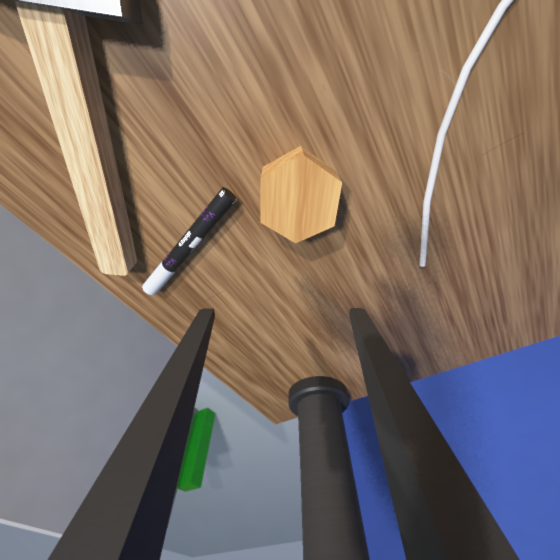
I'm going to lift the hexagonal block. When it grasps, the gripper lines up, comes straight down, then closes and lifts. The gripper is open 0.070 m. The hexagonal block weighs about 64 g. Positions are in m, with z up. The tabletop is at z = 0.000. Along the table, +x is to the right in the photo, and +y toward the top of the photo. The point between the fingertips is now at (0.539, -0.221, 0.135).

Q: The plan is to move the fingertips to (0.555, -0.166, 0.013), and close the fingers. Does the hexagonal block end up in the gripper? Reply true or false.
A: false

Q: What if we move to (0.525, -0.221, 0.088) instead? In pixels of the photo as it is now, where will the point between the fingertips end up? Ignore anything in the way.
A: (260, 262)

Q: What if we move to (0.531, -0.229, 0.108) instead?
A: (268, 291)

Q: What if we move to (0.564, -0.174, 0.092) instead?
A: (327, 194)

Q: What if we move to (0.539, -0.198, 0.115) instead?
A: (282, 253)
